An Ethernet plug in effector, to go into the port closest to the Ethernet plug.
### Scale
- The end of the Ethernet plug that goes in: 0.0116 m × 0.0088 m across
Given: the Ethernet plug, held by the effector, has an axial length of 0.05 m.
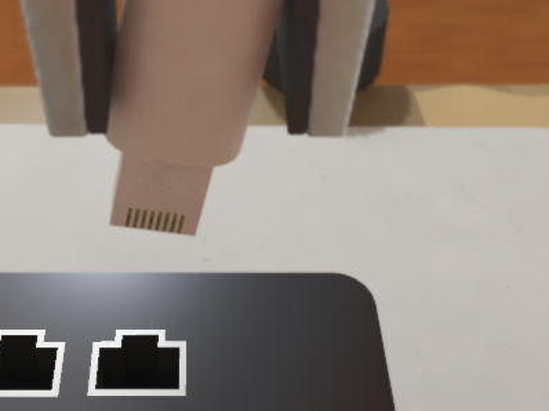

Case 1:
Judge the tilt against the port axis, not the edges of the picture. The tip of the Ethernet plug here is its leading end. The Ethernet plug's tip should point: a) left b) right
b
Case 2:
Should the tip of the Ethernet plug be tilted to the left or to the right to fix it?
The tip should be tilted to the right.
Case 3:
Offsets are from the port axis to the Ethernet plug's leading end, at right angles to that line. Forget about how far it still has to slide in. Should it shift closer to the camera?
Yes
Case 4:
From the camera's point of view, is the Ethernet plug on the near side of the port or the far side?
The far side.
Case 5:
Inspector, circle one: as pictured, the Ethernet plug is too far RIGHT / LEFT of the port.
Right
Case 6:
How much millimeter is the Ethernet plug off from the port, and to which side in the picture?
3.0 mm to the right
